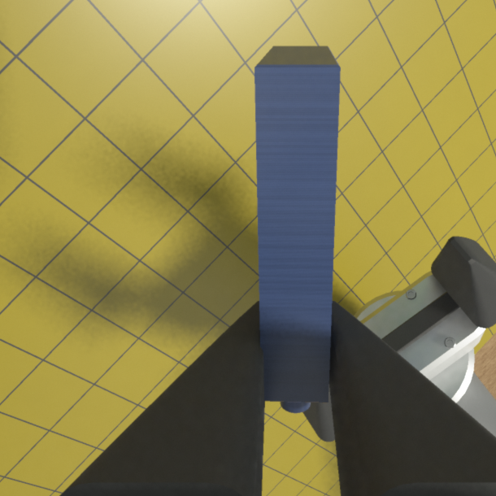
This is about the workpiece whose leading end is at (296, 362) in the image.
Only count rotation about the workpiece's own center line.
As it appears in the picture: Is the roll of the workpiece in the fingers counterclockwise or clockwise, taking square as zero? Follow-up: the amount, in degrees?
2° clockwise
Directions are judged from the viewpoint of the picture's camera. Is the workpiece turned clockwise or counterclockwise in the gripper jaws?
Clockwise
